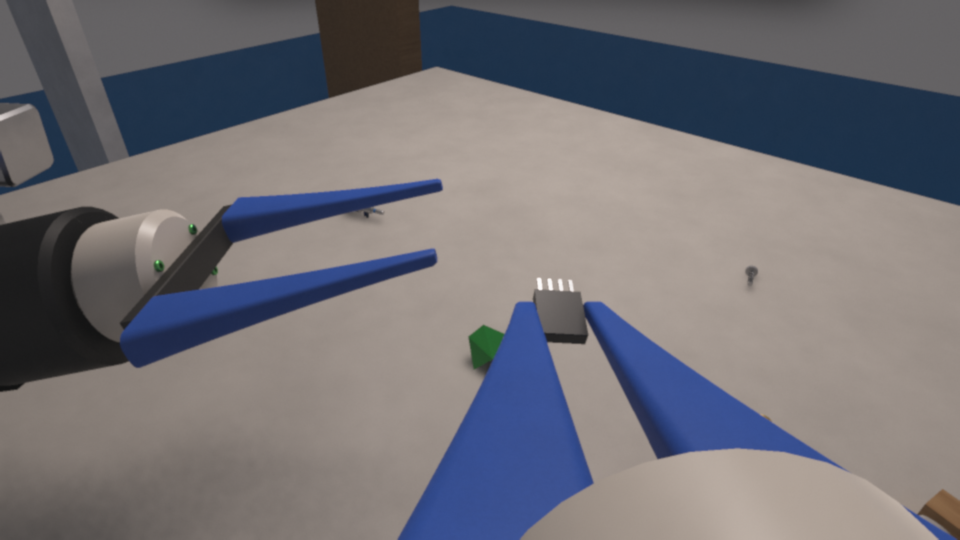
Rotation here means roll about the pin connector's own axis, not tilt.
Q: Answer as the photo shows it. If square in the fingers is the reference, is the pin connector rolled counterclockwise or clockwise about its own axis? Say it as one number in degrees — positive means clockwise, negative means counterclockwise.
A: 5

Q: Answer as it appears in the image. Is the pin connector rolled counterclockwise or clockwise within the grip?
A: Clockwise
